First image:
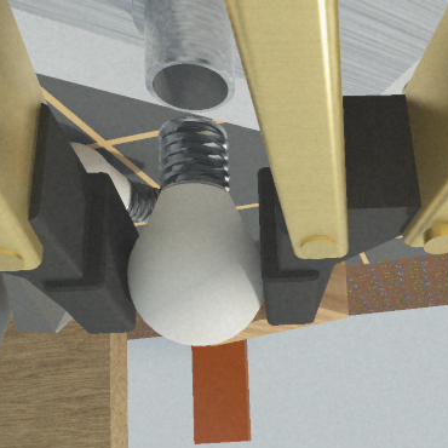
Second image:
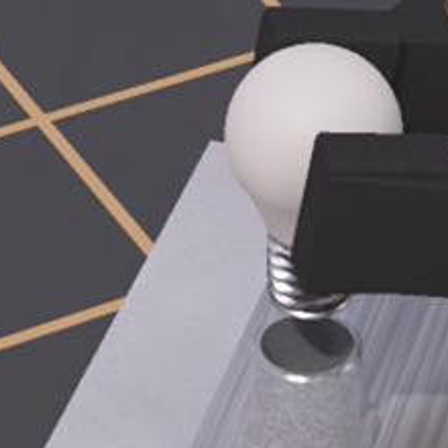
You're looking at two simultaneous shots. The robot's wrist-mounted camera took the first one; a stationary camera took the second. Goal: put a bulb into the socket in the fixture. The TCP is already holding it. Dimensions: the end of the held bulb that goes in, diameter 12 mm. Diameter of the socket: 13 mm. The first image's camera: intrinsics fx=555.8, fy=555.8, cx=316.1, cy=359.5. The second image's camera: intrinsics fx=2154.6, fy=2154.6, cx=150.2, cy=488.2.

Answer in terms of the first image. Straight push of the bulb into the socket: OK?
Yes. It's lined up and straight, so guide it straight in.
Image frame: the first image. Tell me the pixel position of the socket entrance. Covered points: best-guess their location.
(191, 88)
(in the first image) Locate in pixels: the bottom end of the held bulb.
(193, 133)
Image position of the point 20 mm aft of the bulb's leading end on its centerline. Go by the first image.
(197, 244)
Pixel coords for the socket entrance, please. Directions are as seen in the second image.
(307, 343)
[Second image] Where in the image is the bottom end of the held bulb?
(310, 294)
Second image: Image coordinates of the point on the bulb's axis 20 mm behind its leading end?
(312, 171)
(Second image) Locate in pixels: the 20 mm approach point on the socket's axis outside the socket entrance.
(308, 225)
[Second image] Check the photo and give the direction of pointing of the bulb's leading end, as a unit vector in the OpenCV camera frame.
[0.04, 0.73, 0.69]
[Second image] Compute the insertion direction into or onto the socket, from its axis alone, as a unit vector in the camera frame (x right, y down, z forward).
[0.04, 0.73, 0.68]
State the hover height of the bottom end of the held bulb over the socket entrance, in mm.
8.7 mm
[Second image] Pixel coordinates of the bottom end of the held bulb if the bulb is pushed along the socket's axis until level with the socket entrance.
(309, 344)
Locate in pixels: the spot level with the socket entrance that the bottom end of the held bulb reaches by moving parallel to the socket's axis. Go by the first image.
(192, 87)
